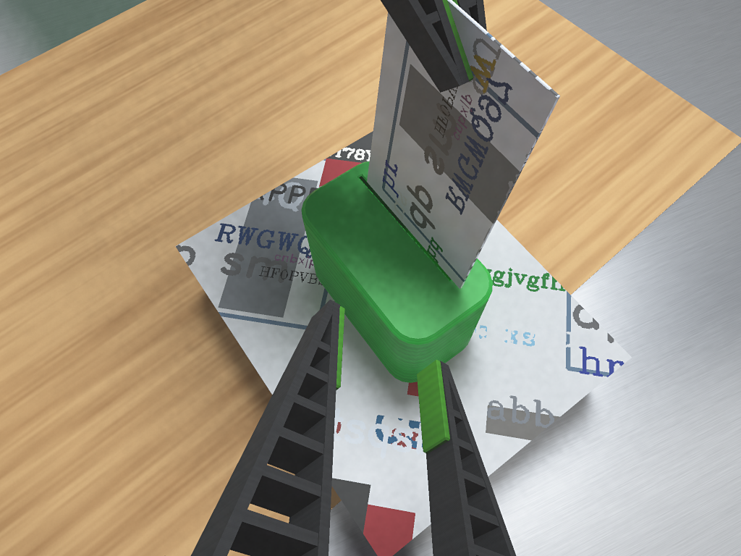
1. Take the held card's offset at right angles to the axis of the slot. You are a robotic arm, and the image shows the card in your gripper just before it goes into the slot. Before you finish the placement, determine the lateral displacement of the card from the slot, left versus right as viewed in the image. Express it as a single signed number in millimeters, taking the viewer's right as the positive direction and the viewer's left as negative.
+3.3 mm
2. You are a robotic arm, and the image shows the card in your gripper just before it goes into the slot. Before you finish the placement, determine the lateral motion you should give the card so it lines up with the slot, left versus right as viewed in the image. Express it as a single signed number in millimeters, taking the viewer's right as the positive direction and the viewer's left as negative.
-3.3 mm
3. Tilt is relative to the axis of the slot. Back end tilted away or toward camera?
away
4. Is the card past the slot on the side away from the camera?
No
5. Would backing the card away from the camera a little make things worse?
No
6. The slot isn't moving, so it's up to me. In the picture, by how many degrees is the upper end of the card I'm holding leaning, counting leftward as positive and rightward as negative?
-5°
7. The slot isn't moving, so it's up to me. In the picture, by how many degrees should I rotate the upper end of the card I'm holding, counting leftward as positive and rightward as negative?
5°
